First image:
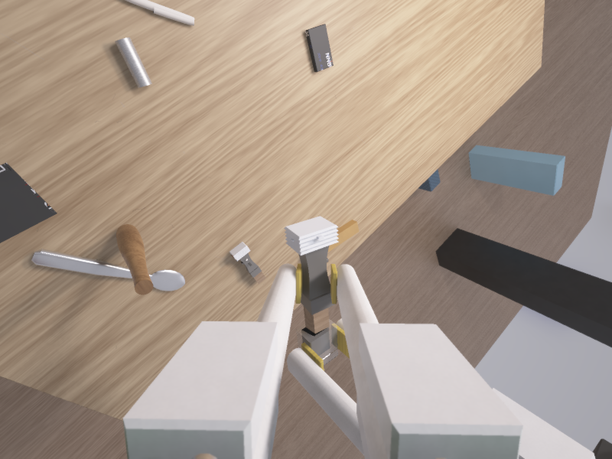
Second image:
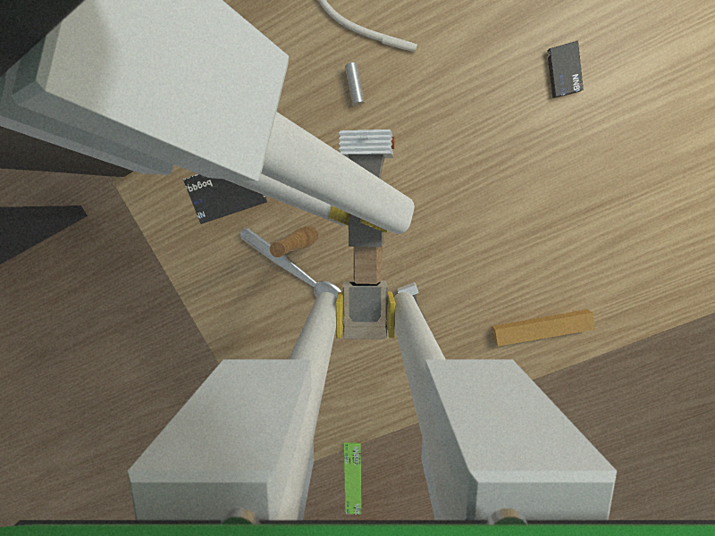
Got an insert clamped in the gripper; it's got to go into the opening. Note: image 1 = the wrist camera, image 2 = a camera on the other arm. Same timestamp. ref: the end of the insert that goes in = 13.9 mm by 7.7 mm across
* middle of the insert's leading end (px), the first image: [318, 326]
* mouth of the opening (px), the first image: [316, 327]
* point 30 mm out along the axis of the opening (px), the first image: [312, 286]
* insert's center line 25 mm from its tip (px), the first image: [316, 292]
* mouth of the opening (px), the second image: [365, 283]
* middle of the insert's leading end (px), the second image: [366, 282]
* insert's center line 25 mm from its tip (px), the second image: [366, 229]
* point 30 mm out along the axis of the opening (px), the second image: [365, 220]
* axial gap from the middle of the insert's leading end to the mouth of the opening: 1 mm
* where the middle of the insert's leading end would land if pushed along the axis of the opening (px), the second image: [366, 284]
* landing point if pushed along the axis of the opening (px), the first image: [319, 328]
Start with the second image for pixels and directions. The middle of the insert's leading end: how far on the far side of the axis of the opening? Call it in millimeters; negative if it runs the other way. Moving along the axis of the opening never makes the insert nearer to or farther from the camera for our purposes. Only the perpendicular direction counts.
-1
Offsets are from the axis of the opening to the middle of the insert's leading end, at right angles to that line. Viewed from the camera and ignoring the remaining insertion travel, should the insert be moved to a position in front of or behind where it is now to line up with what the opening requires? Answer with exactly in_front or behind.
behind
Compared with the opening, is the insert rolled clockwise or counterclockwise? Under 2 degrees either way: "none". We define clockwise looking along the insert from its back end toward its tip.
clockwise
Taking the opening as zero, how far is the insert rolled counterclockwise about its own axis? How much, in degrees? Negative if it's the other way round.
-8
